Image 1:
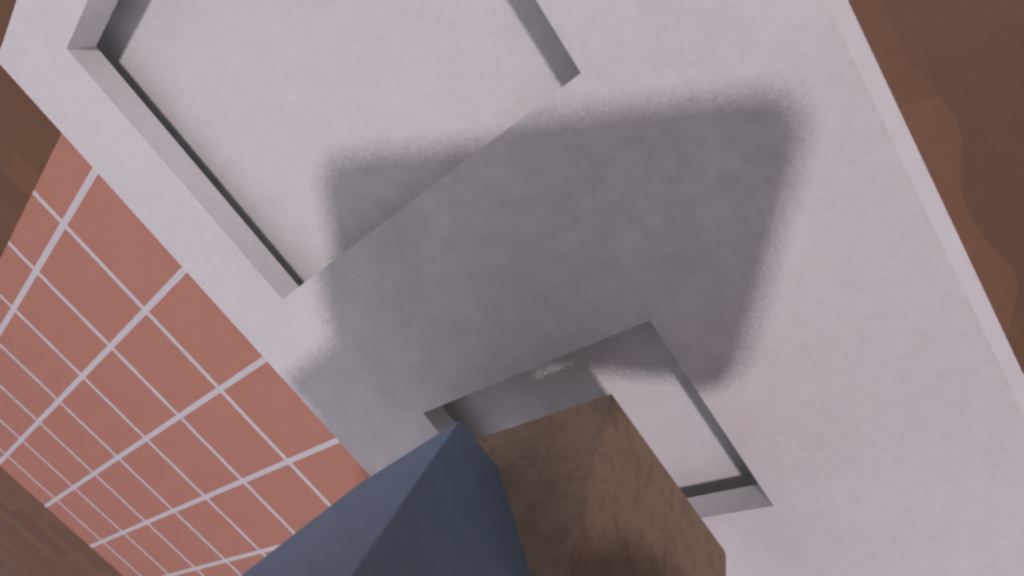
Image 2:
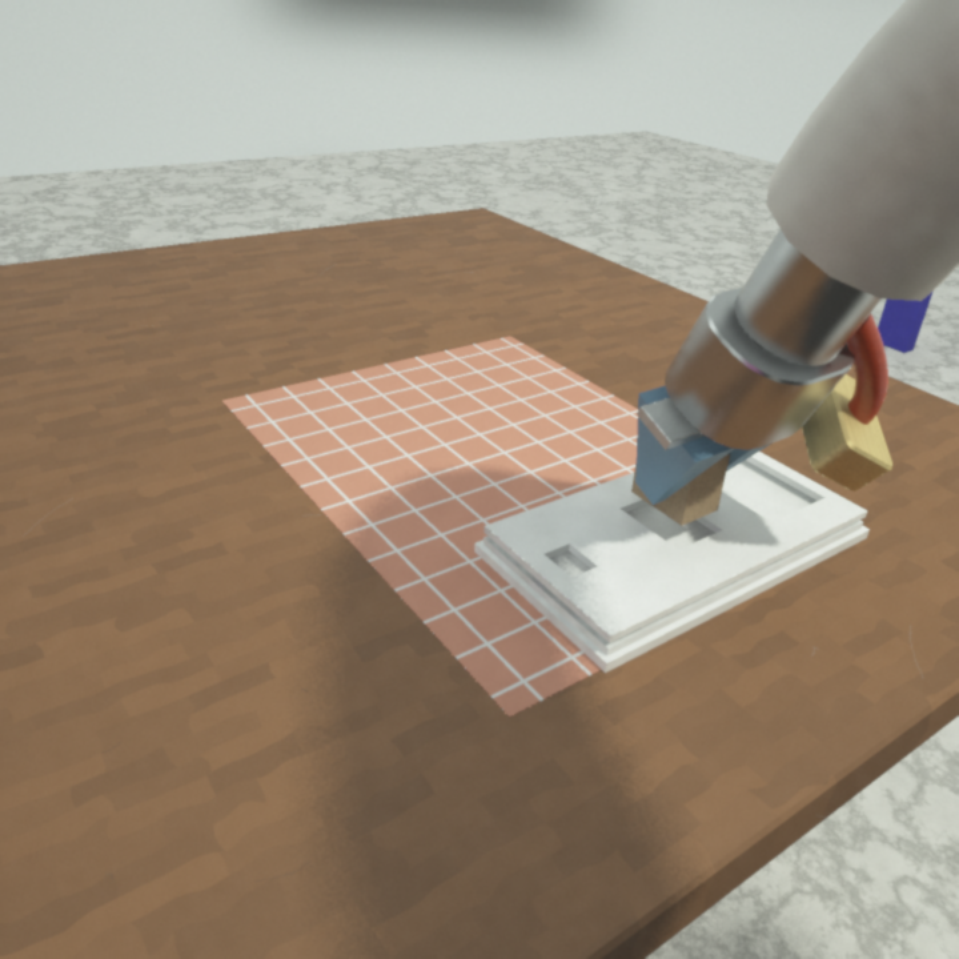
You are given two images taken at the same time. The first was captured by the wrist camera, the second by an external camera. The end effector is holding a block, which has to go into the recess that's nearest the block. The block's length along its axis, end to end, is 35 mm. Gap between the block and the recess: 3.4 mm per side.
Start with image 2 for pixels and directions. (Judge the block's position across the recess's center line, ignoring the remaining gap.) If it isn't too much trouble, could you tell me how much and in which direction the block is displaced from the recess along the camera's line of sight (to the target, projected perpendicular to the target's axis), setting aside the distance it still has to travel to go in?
2.2 mm away from the camera
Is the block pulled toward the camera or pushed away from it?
pushed
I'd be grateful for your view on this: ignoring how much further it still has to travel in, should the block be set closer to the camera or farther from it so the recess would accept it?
closer
